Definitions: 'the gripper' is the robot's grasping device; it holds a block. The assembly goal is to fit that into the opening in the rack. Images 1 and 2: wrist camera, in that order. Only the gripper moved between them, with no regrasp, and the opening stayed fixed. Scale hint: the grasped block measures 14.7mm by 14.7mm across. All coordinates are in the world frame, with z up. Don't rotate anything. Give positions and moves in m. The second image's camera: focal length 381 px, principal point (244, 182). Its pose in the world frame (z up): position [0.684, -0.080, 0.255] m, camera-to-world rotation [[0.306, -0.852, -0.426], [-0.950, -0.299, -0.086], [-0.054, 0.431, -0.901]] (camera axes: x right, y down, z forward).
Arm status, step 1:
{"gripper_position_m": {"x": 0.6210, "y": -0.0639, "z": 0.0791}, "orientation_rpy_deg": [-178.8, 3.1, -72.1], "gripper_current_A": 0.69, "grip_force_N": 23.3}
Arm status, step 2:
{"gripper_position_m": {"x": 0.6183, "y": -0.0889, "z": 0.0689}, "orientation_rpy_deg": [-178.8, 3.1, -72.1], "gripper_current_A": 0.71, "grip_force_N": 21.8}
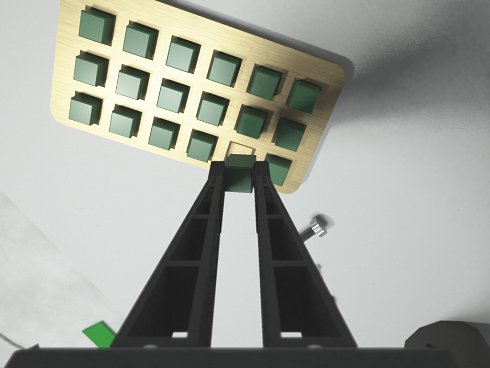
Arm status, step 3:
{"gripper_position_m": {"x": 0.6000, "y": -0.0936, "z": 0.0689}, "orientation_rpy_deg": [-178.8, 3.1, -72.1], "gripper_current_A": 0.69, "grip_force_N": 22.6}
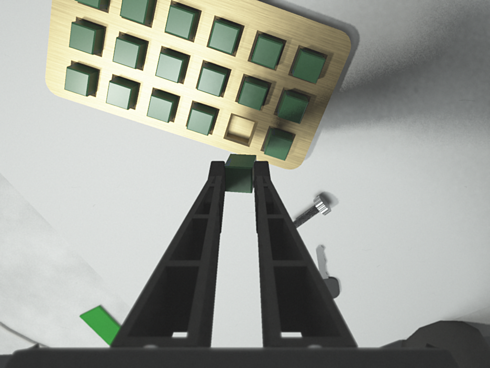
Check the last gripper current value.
0.69 A
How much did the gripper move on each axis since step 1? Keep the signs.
{"x": -0.0210, "y": -0.0297, "z": -0.0102}
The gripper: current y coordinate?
-0.0936 m
